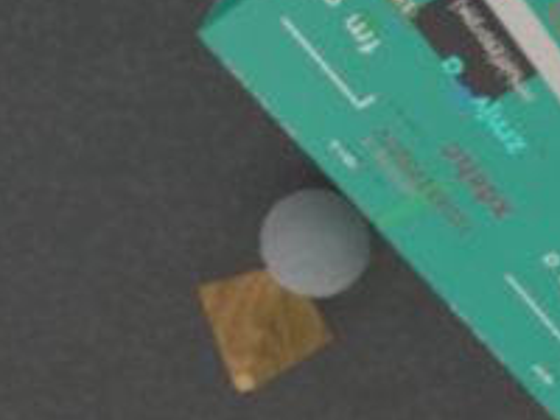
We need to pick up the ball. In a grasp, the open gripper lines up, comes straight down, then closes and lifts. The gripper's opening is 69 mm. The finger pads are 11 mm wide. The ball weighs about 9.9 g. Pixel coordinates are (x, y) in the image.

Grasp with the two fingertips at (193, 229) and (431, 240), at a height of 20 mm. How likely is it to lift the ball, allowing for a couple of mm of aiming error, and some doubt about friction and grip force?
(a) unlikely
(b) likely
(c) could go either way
c
